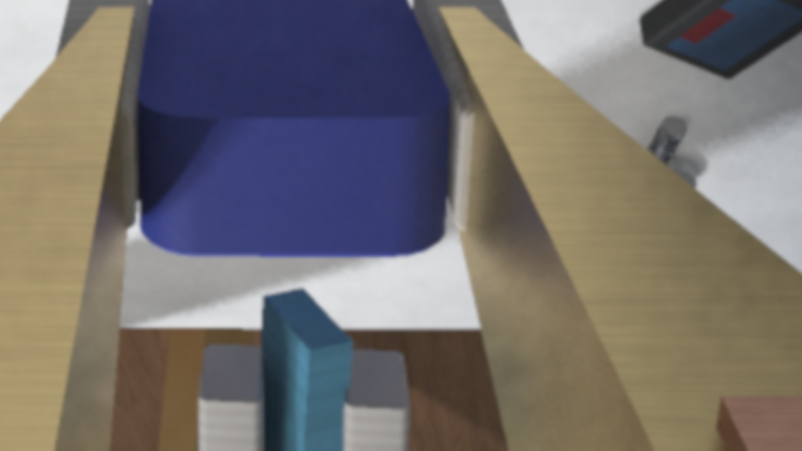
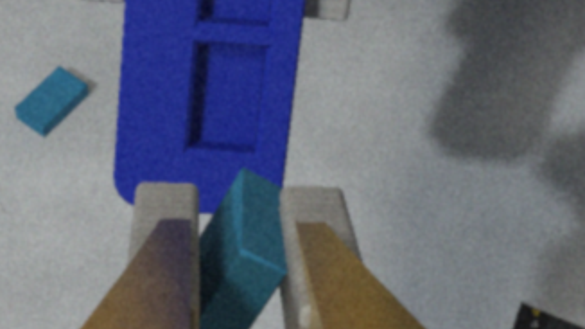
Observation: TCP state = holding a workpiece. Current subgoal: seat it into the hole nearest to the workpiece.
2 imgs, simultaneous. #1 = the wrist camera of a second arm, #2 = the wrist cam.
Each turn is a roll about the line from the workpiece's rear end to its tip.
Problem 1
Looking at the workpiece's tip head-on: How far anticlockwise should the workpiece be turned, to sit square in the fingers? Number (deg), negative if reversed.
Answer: -28
